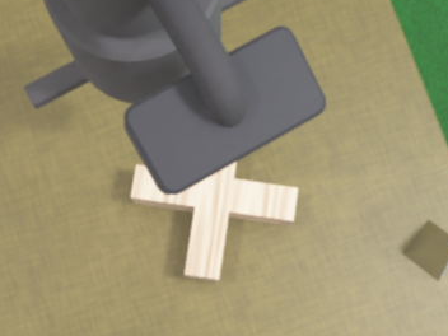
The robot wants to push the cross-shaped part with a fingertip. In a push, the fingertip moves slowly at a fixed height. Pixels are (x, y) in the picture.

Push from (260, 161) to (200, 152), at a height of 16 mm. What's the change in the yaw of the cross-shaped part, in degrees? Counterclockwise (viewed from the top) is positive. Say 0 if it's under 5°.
31

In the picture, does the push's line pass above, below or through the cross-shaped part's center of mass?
Above it

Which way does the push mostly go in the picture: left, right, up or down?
left
